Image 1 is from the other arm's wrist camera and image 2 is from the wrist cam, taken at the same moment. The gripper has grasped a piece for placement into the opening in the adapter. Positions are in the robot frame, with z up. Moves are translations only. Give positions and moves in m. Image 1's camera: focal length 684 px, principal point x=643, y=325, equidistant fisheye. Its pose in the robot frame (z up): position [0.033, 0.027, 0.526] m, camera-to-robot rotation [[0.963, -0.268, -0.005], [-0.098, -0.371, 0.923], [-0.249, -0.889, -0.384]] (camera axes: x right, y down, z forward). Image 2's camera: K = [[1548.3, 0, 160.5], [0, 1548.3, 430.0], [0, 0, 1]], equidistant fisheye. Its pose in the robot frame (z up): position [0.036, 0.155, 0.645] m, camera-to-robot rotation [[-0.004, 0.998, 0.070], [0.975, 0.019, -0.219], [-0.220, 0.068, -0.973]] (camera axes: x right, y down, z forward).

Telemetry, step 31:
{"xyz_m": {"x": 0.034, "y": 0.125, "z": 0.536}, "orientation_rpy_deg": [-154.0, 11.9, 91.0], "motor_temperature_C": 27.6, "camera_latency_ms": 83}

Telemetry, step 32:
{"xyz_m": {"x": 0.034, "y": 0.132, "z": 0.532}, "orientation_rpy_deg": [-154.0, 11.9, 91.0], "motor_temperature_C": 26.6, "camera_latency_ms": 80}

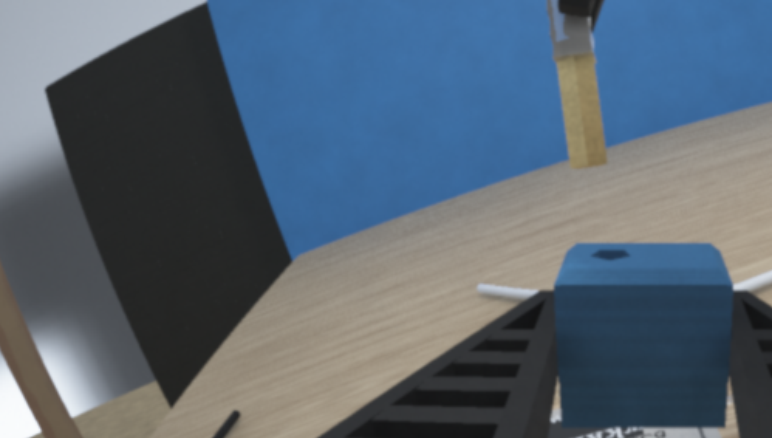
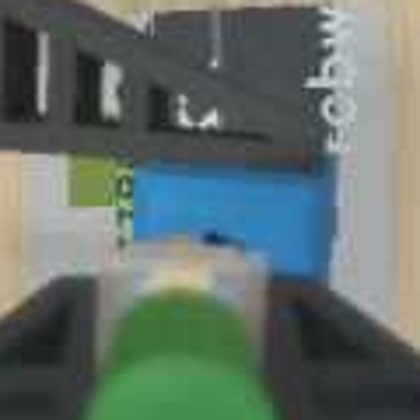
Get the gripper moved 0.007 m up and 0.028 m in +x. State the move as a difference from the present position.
{"x": 0.028, "y": 0.000, "z": 0.007}
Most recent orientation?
[-154.0, 11.9, 91.0]
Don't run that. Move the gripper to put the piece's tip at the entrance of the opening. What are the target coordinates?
{"x": 0.033, "y": 0.133, "z": 0.518}
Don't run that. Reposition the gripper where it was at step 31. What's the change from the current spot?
{"x": 0.000, "y": -0.007, "z": 0.004}
